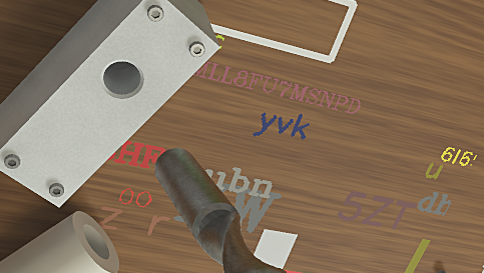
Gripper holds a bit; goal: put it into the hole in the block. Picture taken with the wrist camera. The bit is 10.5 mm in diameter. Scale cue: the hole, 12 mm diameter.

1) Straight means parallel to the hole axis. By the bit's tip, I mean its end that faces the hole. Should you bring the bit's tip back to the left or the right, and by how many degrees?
The right, 9°

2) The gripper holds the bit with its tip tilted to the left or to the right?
The tip is tilted to the left.

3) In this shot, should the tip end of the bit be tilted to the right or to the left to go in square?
It should be tilted to the right.

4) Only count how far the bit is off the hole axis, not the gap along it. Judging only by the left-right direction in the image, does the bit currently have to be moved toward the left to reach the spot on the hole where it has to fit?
Yes

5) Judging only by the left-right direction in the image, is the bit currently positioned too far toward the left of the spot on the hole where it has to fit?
No

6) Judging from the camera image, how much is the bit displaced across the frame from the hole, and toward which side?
10.1 mm toward the right

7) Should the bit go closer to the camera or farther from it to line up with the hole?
Farther

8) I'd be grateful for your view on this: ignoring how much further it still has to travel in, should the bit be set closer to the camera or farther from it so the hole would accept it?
farther

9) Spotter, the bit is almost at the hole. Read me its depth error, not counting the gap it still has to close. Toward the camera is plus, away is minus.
+6.3 mm

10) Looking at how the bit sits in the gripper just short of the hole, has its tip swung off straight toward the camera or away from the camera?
Its tip has swung 10° away from the camera.

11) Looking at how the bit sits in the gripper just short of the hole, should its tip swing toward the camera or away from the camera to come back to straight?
Its tip should swing 10° toward the camera.

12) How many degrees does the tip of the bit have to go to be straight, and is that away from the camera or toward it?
10°, toward the camera
